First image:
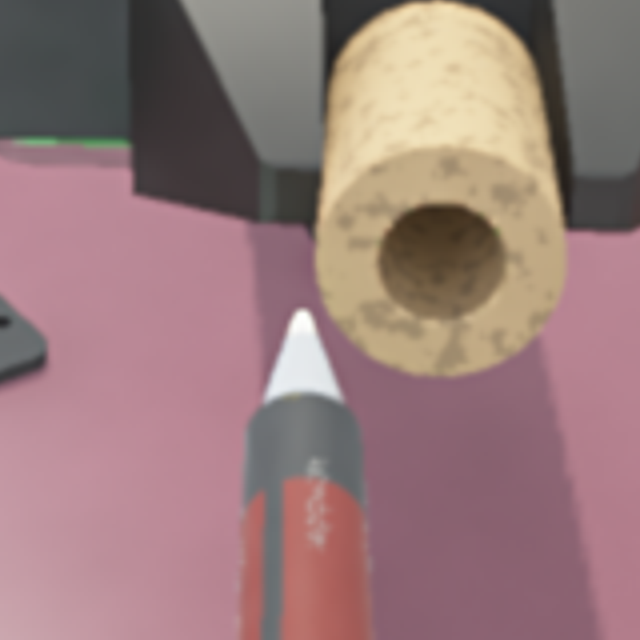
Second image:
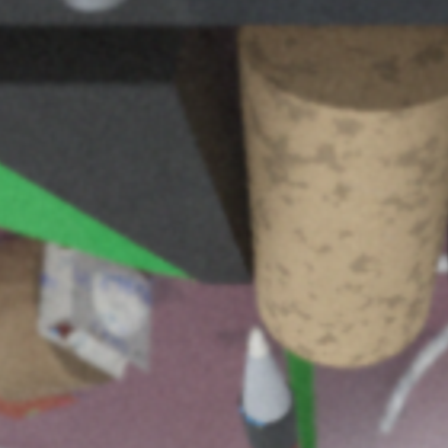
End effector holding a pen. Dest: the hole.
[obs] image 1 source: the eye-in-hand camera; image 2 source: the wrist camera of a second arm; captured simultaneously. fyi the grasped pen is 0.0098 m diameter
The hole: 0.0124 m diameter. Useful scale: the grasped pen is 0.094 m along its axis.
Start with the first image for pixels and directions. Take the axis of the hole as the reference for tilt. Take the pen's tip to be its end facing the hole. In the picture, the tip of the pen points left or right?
left
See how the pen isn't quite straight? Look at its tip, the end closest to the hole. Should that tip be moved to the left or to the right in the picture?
Right
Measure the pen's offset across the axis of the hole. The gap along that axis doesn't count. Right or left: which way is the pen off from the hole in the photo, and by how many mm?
Left, 12.9 mm
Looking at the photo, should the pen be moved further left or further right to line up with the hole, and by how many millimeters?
Further right, 12.9 mm
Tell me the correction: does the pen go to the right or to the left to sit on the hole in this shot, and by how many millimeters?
To the right, 12.9 millimeters
